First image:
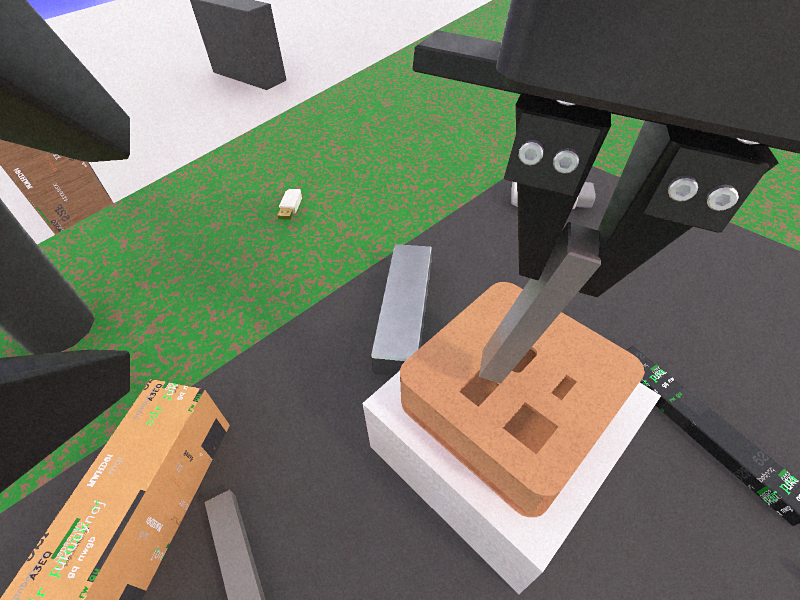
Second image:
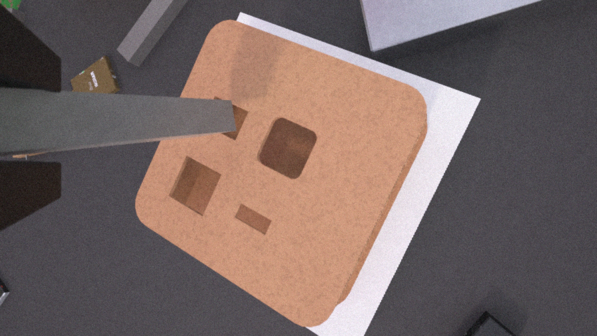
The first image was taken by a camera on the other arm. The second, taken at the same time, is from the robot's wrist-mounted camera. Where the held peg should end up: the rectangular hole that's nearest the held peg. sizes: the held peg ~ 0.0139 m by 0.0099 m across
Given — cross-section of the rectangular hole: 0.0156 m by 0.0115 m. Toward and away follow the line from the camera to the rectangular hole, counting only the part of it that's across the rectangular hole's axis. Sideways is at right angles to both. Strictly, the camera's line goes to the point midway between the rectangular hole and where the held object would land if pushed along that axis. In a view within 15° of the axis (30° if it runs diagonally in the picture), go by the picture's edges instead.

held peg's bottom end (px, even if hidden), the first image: (491, 366)
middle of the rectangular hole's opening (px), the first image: (478, 387)
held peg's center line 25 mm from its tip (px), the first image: (512, 337)
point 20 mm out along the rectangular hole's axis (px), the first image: (484, 363)
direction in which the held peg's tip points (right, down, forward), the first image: [-0.17, 0.58, 0.80]
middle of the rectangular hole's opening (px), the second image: (224, 118)
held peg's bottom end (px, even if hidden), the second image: (216, 118)
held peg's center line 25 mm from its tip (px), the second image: (166, 120)
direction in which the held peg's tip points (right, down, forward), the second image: [0.35, -0.14, 0.93]
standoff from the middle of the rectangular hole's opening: 0.0126 m
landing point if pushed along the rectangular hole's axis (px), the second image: (234, 126)
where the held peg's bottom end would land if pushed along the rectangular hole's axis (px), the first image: (487, 382)
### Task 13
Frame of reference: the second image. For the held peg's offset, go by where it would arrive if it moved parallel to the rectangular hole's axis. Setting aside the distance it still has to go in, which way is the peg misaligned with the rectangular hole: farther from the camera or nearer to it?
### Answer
Nearer
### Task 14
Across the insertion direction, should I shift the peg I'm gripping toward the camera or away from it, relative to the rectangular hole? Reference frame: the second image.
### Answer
I should shift it away from the camera.
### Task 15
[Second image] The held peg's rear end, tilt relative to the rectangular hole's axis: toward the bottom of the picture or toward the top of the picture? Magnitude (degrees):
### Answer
down, 12°
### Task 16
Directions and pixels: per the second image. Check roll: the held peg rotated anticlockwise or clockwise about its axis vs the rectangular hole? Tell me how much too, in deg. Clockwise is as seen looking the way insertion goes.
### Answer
anticlockwise, 31°
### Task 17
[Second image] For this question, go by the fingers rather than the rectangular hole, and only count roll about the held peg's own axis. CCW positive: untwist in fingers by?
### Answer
-6°
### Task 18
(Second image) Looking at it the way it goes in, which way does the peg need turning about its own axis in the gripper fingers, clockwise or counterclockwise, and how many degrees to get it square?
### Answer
6° clockwise
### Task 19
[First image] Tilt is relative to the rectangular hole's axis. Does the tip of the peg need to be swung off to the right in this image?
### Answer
Yes.
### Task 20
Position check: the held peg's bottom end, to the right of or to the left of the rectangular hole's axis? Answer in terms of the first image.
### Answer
right
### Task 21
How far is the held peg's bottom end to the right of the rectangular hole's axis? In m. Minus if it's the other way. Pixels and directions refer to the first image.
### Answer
0.0033
